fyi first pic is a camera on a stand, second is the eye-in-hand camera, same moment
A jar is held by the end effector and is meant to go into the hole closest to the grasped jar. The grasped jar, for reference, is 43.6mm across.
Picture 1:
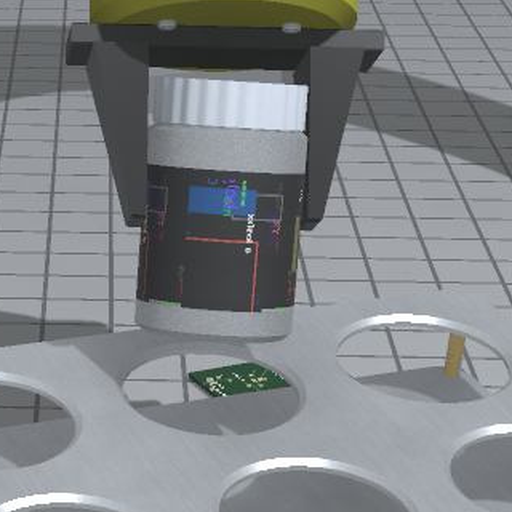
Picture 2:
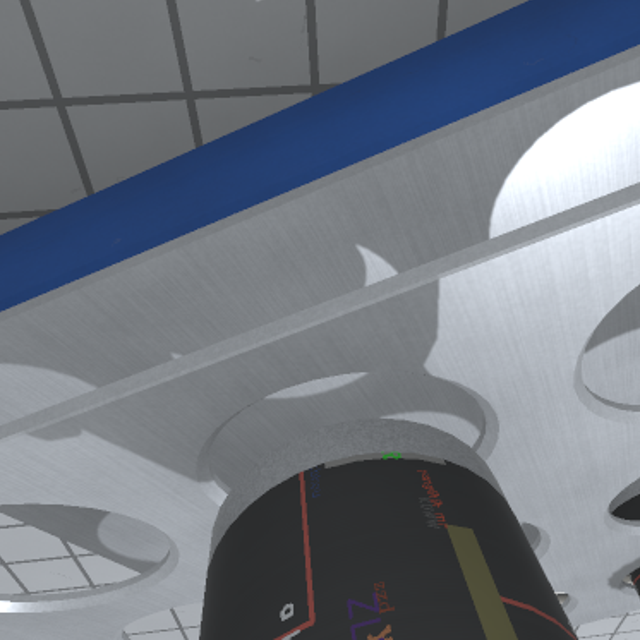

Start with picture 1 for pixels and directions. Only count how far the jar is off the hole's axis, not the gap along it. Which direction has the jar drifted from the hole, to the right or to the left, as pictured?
It has drifted to the left.
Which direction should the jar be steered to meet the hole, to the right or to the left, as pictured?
It should be steered to the right.
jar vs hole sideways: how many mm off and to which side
1.2 mm, left
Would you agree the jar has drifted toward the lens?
No
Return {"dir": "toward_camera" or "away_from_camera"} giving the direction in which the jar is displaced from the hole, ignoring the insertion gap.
{"dir": "away_from_camera"}
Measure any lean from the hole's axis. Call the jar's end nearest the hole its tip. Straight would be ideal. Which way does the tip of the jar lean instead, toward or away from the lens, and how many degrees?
Toward the lens, 21°
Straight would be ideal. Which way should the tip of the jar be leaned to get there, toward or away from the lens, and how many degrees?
Away from the lens, 21°
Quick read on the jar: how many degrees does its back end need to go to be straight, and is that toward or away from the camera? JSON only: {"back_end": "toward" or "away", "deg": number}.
{"back_end": "toward", "deg": 21}
